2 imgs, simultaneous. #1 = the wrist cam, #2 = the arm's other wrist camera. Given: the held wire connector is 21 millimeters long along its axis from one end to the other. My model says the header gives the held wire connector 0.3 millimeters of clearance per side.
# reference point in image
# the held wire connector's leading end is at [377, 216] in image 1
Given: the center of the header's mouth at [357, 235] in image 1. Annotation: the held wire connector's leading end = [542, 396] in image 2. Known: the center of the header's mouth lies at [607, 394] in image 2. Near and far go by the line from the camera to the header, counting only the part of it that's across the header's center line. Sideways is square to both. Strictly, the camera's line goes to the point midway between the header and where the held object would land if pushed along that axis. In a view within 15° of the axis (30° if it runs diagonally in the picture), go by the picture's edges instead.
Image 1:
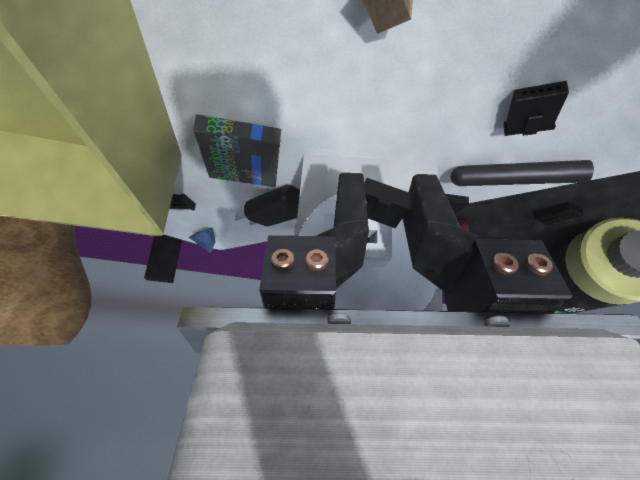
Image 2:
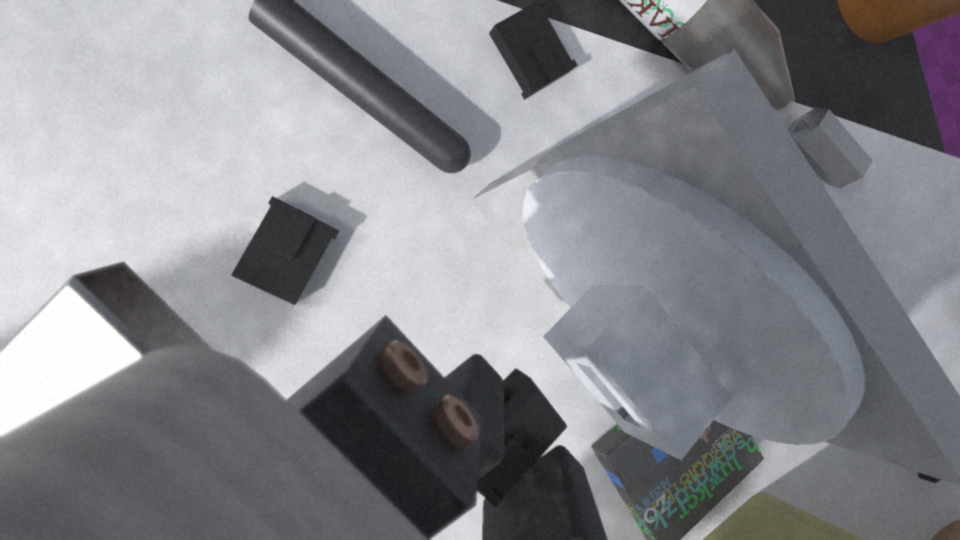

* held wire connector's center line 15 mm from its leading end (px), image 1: [385, 200]
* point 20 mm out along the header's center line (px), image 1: [363, 217]
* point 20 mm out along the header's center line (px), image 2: [536, 476]
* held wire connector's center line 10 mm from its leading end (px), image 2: [506, 435]
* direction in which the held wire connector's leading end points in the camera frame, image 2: [0.71, -0.67, 0.24]
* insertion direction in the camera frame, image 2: [0.71, -0.67, 0.24]
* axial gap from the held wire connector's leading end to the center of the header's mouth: 0.9 cm
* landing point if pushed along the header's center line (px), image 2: [572, 364]
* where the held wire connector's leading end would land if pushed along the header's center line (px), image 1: [374, 223]

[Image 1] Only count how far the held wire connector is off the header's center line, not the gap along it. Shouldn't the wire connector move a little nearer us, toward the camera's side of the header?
Yes

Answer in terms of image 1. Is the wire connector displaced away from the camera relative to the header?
Yes

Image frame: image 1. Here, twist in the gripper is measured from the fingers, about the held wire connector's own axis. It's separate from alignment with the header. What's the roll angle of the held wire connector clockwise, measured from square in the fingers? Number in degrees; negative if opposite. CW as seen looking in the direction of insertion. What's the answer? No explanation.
20.2

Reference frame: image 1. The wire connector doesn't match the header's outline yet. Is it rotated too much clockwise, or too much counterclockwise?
It's rotated too much clockwise.

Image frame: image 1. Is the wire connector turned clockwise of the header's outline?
Yes.
